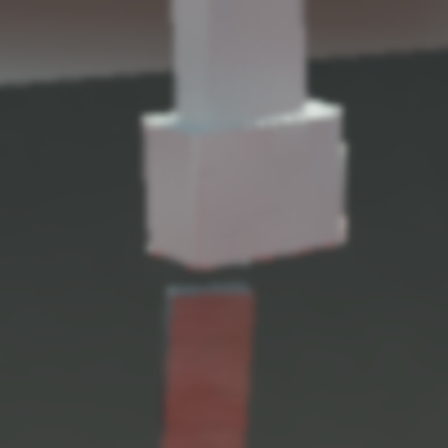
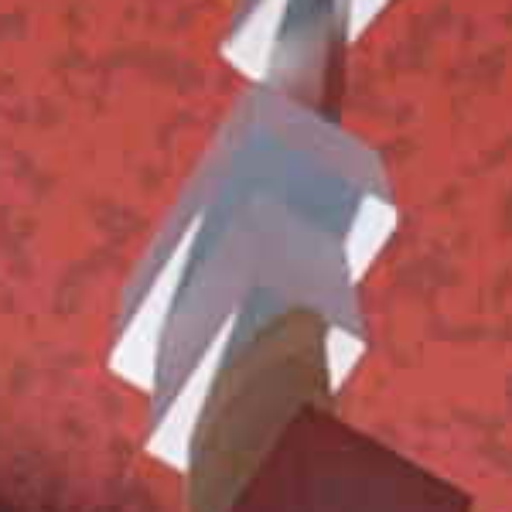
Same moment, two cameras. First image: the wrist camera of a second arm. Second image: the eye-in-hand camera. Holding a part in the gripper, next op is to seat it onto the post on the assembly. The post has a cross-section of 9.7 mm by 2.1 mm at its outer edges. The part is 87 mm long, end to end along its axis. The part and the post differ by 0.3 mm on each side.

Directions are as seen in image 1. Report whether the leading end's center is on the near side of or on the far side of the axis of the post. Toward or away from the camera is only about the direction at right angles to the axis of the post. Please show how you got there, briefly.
Image 1: leading end at (246, 247), post at (210, 286)
Image 2: leading end at (246, 227), post at (286, 165)
Let g be the gap along the axis, d the offset away from image 1's camera, and s the offset to the right in image 1
s ≈ 3.7 mm
In image 1 it looks 4.6 mm out along the axis: 0.97 g + 0.25 d = 4.6
In image 2 it looks 4.7 mm out along the axis: 0.3 g + 0.79 d + 0.54 s = 4.7
Solving: g = 4.3 mm, d = 1.8 mm
So: far side
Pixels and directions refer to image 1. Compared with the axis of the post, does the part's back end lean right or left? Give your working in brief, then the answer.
Leading end at (246, 247)
20 mm back along its center line: (240, 69)
If it were straight, that would be at (258, 69)
The difference has a component of 18.1 px left
At about 9.27 px/mm, that's 18.1 / 9.27 = 2.0 mm
Its back end leans asin(2.0 / 20) = 6° that way, so its leading end points right
So: left
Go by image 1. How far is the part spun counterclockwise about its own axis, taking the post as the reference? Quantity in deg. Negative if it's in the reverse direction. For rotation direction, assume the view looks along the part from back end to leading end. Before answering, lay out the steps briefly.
Across its leading end, its midline runs from (172, 260) to (319, 234)
Matched to the post, that would run from (167, 257) to (325, 236)
So it's rolled about 8° counterclockwise
So: +8
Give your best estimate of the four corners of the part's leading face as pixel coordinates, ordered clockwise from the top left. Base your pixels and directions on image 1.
(147, 250), (291, 224), (347, 243), (199, 270)
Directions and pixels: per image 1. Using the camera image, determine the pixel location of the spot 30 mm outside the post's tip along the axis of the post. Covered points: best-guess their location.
(226, 18)
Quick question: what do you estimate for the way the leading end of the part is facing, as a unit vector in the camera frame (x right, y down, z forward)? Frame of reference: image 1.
[0.07, 0.98, 0.20]
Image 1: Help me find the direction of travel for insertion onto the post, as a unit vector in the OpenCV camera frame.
[-0.03, 0.98, 0.21]
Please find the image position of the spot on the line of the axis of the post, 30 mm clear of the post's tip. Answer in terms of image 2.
(259, 321)
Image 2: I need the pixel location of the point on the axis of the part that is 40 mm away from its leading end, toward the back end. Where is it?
(254, 444)
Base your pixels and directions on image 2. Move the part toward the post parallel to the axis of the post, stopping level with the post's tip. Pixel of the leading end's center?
(251, 208)
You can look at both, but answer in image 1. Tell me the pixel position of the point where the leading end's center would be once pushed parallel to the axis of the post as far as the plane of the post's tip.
(244, 285)
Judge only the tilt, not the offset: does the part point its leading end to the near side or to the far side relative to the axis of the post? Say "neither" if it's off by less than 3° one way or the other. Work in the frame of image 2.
far side
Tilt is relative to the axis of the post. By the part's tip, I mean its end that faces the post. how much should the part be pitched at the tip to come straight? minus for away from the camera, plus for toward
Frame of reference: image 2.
+4°
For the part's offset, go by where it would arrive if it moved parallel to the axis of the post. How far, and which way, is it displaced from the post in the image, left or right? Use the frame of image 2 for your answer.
2.0 mm left
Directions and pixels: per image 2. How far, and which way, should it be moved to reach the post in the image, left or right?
2.0 mm right
